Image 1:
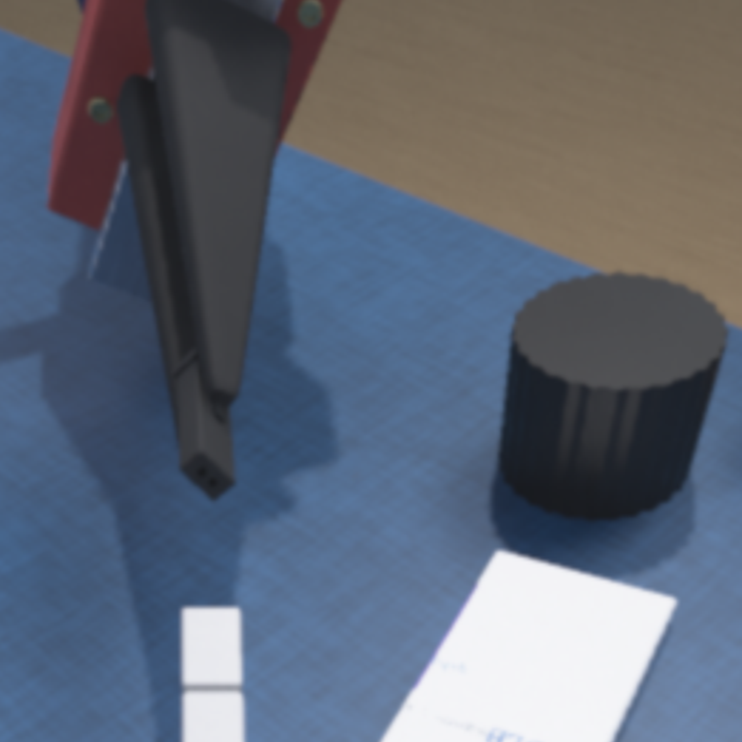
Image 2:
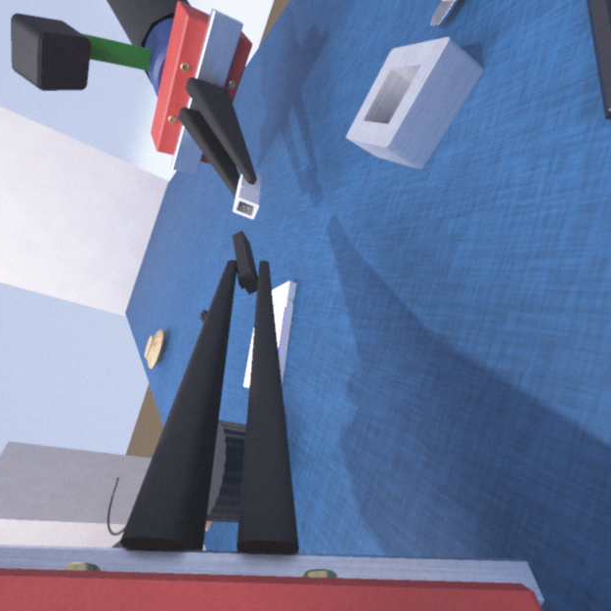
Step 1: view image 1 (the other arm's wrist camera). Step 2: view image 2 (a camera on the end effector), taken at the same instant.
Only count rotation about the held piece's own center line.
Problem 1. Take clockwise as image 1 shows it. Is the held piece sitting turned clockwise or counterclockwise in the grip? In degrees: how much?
Clockwise, 24.8 degrees
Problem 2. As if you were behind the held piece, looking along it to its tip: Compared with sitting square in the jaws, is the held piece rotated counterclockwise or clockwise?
Counterclockwise
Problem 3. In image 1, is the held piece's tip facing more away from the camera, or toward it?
Toward
